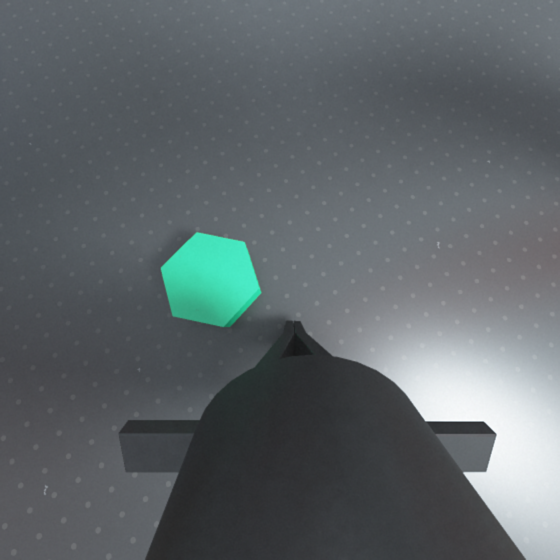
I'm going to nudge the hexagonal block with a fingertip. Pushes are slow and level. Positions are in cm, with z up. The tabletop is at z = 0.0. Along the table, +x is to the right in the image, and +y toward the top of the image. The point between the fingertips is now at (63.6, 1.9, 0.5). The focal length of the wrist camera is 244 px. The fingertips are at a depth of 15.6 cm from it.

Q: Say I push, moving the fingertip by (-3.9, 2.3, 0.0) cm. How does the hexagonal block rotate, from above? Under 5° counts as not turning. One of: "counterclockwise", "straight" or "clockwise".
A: straight

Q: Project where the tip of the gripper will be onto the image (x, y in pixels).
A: (233, 297)

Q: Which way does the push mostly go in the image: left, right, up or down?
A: left

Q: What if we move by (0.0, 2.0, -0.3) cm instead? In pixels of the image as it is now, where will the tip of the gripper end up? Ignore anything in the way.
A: (292, 302)
